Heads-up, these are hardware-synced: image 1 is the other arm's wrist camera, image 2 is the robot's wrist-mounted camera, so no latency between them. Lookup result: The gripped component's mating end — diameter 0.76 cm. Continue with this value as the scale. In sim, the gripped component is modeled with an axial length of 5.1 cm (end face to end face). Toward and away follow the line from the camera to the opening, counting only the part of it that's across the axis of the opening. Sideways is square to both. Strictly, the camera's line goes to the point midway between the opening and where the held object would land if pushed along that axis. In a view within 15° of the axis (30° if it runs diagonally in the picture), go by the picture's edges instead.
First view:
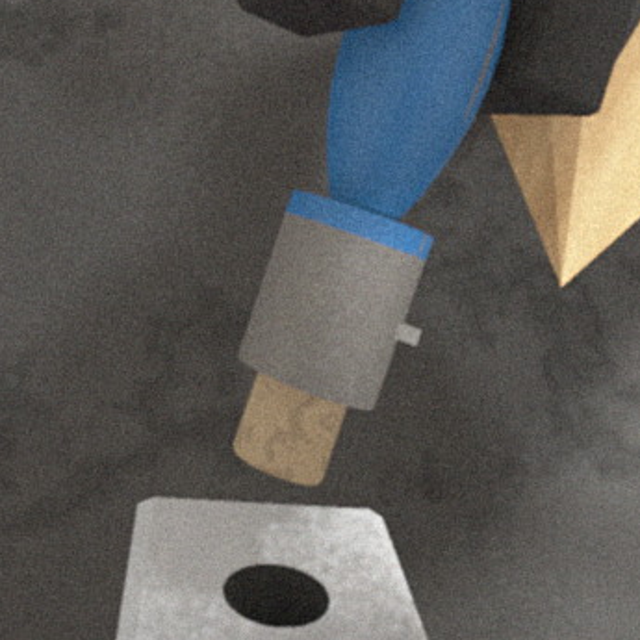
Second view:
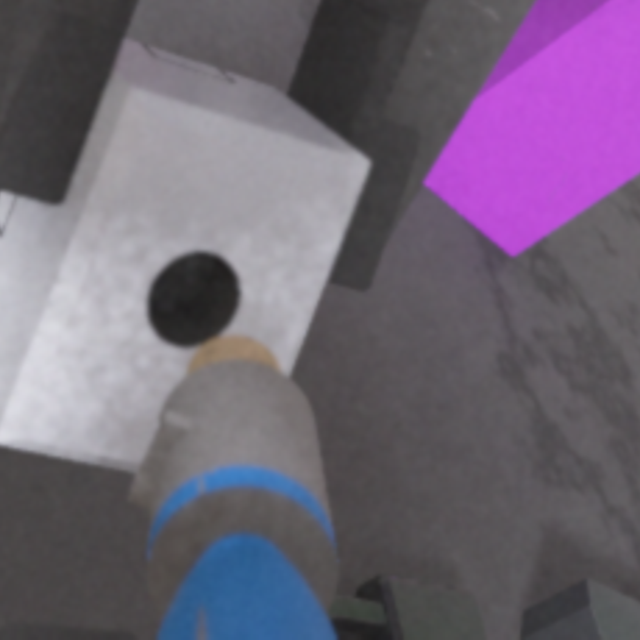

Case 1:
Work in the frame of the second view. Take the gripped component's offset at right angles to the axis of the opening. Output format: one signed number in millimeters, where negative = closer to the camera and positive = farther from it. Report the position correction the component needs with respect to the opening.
-1.3
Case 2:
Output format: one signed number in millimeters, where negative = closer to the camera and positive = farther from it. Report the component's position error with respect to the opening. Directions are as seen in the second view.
1.3
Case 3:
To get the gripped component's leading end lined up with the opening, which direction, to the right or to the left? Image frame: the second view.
right
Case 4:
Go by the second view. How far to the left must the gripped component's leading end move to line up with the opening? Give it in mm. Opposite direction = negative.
-1.0
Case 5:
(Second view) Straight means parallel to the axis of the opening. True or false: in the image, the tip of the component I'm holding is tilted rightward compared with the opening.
True
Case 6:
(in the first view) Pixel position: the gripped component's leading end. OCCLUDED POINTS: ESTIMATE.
[276, 464]
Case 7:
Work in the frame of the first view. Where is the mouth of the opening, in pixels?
[276, 594]
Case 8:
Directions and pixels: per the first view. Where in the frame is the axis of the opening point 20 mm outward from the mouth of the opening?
[292, 353]
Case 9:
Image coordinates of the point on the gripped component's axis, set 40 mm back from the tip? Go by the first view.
[434, 3]
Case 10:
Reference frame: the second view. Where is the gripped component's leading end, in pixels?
[233, 377]
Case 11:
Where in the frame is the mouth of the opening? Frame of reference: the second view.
[194, 299]
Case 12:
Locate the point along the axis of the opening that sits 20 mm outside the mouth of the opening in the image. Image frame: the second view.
[284, 424]
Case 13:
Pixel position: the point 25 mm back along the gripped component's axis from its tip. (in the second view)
[244, 615]
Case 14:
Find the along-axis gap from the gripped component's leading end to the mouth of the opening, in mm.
10.1 mm
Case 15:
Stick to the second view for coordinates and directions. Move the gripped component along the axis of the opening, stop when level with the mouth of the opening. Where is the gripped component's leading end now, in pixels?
[192, 318]
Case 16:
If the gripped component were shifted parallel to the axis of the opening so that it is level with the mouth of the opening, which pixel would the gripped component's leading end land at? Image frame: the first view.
[268, 582]
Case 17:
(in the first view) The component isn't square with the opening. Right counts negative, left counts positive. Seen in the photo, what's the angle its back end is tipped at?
-15°
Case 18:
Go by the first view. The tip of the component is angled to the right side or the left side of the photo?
It is angled to the left side.
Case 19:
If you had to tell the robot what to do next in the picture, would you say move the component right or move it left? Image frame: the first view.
I'd say move it right.
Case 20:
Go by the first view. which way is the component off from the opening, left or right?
left
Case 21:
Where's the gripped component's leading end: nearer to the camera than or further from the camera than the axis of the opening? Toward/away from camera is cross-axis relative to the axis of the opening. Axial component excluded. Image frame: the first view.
further
